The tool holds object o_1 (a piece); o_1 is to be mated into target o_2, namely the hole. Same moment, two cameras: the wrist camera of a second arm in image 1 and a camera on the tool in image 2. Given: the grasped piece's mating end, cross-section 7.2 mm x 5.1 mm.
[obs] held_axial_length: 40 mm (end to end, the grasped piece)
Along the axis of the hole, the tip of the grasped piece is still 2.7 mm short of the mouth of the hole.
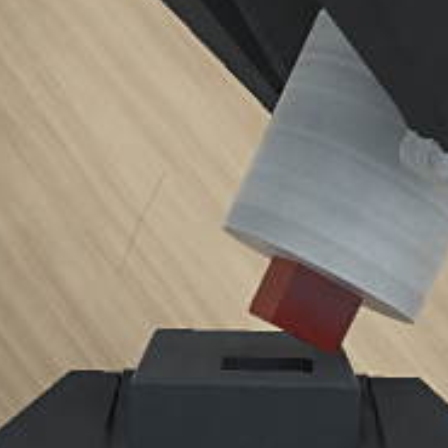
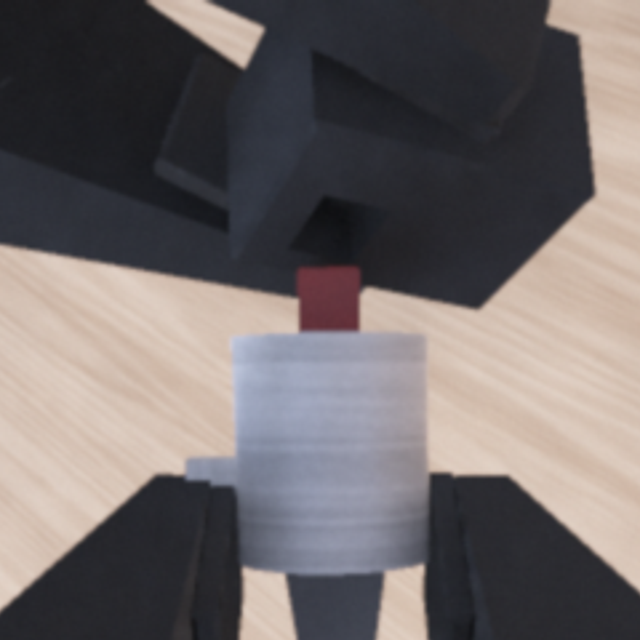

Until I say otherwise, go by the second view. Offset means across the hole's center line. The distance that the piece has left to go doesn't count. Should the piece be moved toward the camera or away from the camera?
toward the camera

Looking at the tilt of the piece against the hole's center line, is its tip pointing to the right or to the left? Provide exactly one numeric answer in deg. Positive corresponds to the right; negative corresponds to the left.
+1

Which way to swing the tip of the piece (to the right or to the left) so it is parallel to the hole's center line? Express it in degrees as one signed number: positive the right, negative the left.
-1

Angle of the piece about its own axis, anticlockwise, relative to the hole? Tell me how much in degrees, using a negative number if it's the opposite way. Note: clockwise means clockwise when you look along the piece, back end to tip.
+24

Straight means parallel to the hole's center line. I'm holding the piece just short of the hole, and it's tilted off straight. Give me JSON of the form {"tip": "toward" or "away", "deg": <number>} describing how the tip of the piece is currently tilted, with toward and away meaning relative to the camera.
{"tip": "toward", "deg": 26}

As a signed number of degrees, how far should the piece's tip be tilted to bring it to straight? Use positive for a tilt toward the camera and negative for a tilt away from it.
-26°
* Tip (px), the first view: [291, 333]
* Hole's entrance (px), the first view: [268, 364]
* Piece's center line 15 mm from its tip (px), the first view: [368, 172]
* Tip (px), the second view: [328, 271]
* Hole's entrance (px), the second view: [338, 230]
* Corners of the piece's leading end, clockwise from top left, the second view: [297, 267], [359, 266], [357, 275], [299, 275]
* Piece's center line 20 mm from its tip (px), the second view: [333, 509]
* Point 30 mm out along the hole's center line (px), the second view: [353, 571]
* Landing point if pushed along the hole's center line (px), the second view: [326, 242]
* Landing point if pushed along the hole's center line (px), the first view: [290, 365]
